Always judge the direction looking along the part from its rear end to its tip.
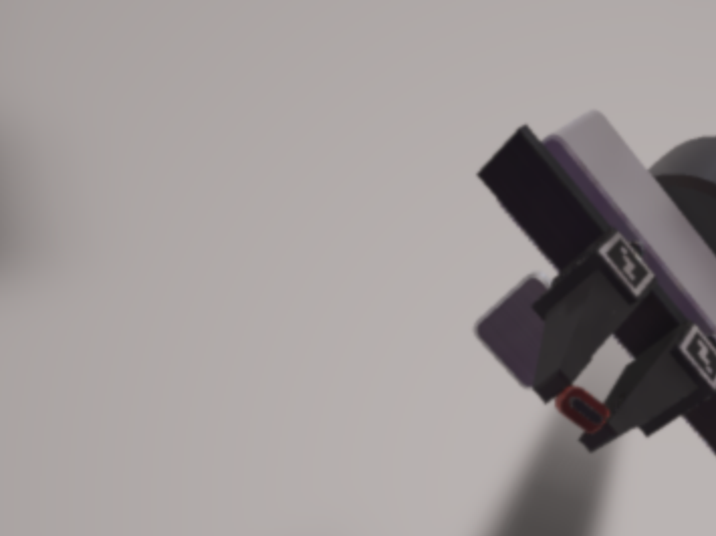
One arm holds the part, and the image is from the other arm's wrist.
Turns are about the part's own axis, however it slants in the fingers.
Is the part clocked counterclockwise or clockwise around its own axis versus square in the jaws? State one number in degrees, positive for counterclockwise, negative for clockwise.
-10

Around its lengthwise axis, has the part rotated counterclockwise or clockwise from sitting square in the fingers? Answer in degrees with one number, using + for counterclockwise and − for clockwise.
-10
